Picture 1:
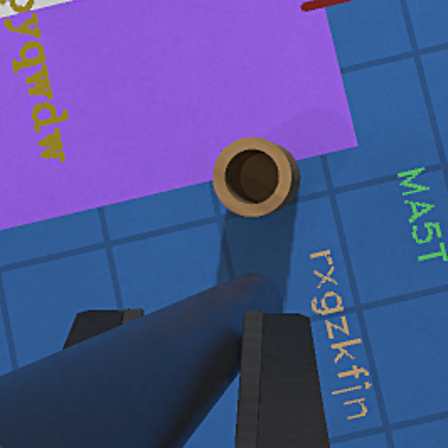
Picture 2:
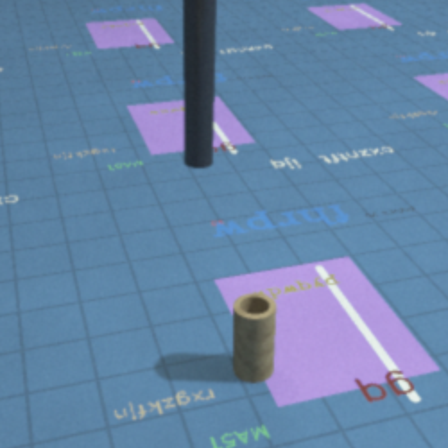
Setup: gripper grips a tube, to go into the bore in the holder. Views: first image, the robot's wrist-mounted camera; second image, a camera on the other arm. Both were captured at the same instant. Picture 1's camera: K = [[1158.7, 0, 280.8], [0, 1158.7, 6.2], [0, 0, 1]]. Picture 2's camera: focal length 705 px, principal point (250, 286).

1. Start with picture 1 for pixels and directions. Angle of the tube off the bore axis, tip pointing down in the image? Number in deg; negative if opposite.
2

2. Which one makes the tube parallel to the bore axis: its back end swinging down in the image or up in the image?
down

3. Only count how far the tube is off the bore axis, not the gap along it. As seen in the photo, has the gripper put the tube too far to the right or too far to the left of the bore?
It has put it too far to the right.

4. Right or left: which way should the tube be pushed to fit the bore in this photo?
It should be pushed to the left.

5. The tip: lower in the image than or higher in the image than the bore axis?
lower

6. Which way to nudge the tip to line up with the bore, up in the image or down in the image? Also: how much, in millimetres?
15.8 mm up

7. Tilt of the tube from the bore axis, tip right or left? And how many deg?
1° left

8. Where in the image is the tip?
(252, 304)

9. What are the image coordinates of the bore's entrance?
(251, 176)

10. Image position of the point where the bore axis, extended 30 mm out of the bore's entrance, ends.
(230, 174)

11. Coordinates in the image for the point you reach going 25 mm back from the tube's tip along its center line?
(232, 320)

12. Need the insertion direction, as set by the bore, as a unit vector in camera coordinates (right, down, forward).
[0.07, 0.15, 0.99]

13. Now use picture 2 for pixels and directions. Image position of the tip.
(198, 161)

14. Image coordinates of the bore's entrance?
(254, 305)

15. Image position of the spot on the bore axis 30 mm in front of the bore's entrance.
(256, 219)

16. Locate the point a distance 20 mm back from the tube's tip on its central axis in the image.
(199, 85)

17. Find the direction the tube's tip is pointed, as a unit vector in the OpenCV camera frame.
[-0.05, 0.81, 0.59]

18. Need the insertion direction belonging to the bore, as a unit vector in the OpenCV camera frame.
[-0.01, 0.82, 0.57]

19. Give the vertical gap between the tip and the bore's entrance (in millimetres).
50.2

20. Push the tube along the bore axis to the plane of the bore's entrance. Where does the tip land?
(203, 317)

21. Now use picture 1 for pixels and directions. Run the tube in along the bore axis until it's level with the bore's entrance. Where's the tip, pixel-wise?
(282, 273)
